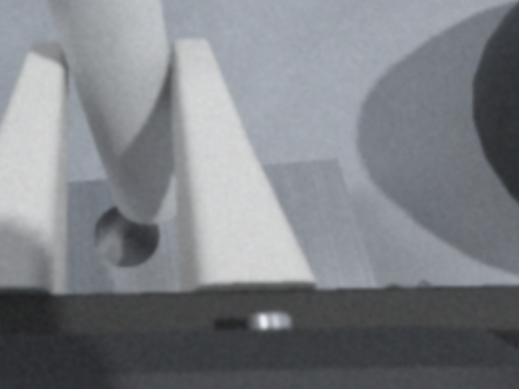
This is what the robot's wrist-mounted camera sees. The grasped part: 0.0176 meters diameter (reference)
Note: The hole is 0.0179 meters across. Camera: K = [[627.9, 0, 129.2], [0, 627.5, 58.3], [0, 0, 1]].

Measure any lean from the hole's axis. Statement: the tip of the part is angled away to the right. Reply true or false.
true
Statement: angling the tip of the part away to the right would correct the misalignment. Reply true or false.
false
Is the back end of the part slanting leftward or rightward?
It slants leftward.
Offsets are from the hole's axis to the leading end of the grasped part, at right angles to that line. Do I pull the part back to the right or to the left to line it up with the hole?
left
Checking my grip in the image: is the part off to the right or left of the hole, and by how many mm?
Right, 6.7 mm
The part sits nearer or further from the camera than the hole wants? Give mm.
Nearer, 1.0 mm.
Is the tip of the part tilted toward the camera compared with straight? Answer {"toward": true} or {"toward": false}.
{"toward": true}
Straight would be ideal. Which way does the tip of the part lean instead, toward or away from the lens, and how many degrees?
Toward the lens, 5°
